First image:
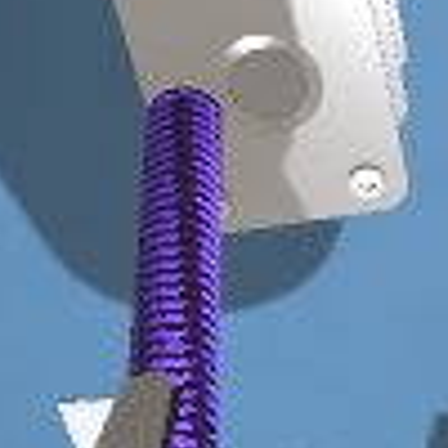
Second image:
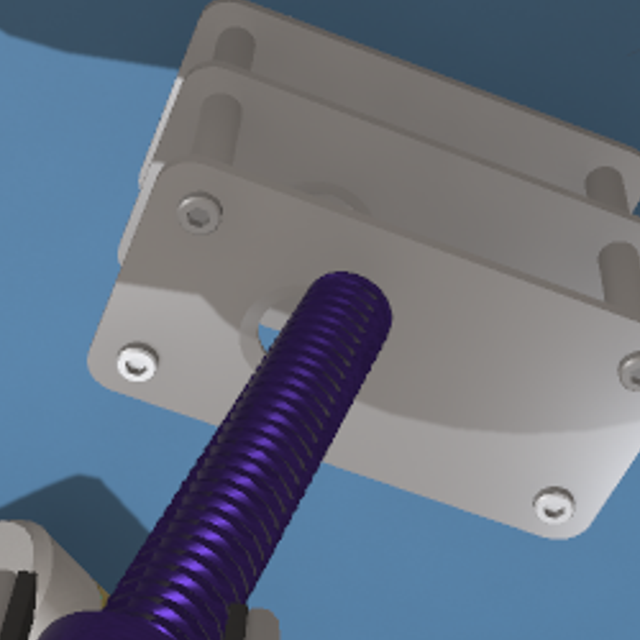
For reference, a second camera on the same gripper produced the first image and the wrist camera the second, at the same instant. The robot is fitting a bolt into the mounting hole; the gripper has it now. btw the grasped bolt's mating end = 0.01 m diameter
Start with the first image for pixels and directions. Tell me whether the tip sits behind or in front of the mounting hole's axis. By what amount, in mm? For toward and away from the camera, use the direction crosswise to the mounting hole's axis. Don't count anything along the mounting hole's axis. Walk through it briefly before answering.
The first image: tip at (184, 113), mounting hole at (267, 86)
The second image: tip at (349, 310), mounting hole at (305, 340)
Let g be the gap along the axis, d the offset away from the first image's camera, and s the offset to the right in the first image
s ≈ -9.7 mm
In the first image it looks 5.4 mm out along the axis: 0.47 g + 0.88 d + 0.05 s = 5.4
In the second image it looks -3.6 mm out along the axis: 0.59 g - 0.55 d + 0.59 s = -3.6
Solving: g = 6.6 mm, d = 3.2 mm
So: Behind, 3.2 mm

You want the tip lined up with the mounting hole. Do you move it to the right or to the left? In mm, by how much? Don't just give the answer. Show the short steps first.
Tip at (184, 113), mounting hole at (267, 86)
Gap along the axis ≈ 6.6 mm
Pushed straight in, it lands at (192, 89)
Its miss has a component of 72.8 px to the left
Scale that way ≈ 7.5 px/mm
Offset = 72.8 / 7.5 = 9.7 mm
So: Right, 9.7 mm

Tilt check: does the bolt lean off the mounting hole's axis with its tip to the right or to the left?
Left

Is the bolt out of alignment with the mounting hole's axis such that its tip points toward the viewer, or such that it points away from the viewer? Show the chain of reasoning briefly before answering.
Tip at (184, 113)
30 mm back along its center line: (176, 295)
If it were straight, that would be at (145, 246)
The difference has a component of 46.4 px away from the viewer
At about 7.13 px/mm, that's 46.4 / 7.13 = 6.5 mm
Its back end leans asin(6.5 / 30) = 13° that way, so its tip points toward the viewer
So: Toward
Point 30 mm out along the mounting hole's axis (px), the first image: (244, 210)
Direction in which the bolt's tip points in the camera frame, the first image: [-0.04, -0.72, 0.69]
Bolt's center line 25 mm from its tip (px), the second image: (270, 443)
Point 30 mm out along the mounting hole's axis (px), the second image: (287, 523)
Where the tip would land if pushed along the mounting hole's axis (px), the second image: (351, 275)

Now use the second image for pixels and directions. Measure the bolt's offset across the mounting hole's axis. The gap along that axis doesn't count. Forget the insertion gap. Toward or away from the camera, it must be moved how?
Away from the camera

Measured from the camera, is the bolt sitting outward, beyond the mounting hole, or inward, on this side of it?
Inward
